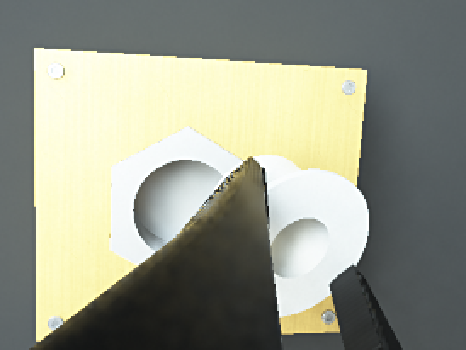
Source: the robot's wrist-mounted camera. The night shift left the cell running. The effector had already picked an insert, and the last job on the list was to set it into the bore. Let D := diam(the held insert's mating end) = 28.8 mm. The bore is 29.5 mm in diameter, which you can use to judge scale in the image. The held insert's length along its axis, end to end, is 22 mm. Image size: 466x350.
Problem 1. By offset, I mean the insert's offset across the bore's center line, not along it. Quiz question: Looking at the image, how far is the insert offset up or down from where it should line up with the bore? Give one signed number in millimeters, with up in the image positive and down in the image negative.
+4.5 mm

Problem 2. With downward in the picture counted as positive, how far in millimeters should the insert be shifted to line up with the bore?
+4.5 mm

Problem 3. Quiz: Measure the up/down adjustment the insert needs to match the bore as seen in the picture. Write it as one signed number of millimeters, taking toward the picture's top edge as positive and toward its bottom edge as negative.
-4.5 mm

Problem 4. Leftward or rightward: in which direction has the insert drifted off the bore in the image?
Rightward

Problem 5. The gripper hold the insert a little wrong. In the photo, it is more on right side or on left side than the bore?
Right side

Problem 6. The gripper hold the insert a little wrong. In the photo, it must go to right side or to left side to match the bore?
Left side

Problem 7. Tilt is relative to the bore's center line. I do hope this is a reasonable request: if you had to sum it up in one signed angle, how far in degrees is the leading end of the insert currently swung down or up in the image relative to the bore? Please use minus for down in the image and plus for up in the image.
+16°

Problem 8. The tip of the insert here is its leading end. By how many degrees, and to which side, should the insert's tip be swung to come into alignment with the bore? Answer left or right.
14 degrees, right

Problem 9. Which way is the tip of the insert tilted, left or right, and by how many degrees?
Left, 14 degrees

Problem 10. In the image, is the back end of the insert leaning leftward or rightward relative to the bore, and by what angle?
Rightward, 14°
